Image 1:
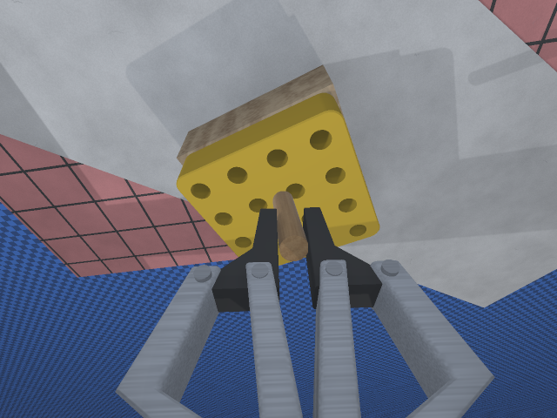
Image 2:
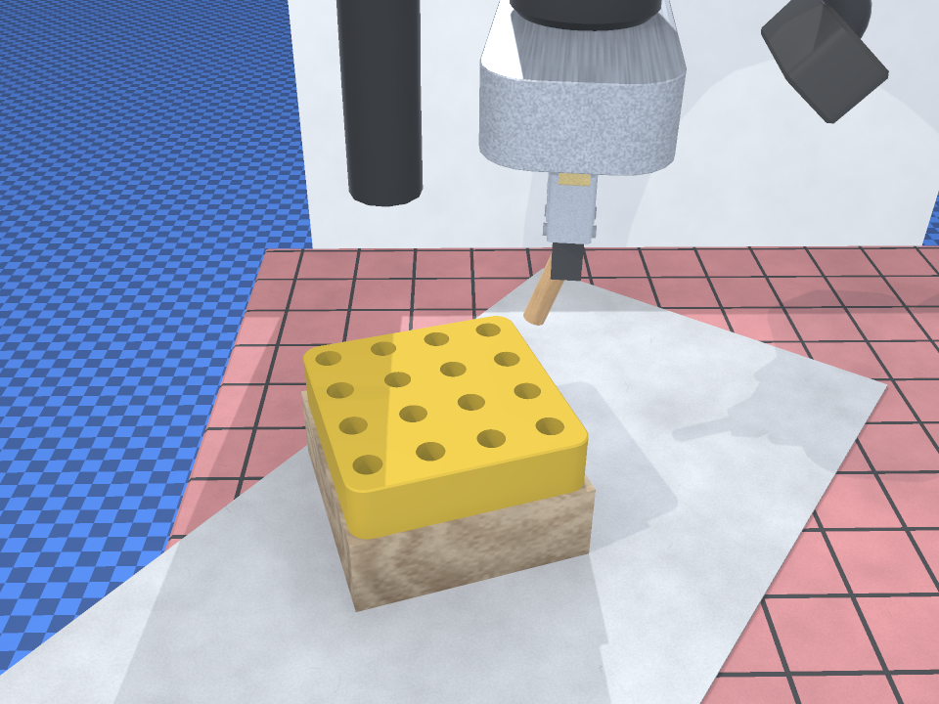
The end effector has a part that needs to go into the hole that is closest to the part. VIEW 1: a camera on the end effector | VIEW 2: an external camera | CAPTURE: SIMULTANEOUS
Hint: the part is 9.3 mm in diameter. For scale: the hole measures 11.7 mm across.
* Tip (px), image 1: [282, 200]
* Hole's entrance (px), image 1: [277, 158]
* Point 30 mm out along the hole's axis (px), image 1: [279, 191]
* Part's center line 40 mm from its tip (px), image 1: [293, 244]
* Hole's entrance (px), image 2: [527, 390]
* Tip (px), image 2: [533, 317]
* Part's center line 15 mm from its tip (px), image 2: [547, 289]
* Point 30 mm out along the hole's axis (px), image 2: [530, 332]
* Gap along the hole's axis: 3.82 cm
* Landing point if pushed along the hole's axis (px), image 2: [530, 393]
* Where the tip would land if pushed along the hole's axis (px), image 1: [280, 156]
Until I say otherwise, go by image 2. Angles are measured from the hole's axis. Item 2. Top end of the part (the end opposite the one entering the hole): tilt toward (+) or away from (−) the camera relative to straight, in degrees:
3.1°
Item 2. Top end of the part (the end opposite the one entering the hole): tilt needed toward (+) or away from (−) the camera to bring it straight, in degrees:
-3.1°
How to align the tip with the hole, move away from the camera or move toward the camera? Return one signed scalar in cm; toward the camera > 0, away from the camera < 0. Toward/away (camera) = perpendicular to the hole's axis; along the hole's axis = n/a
-0.15
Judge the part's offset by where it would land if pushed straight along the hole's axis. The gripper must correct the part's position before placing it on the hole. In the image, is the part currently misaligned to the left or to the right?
To the right
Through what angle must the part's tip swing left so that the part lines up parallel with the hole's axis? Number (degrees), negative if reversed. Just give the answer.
-18.8
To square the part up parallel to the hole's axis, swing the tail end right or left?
Left
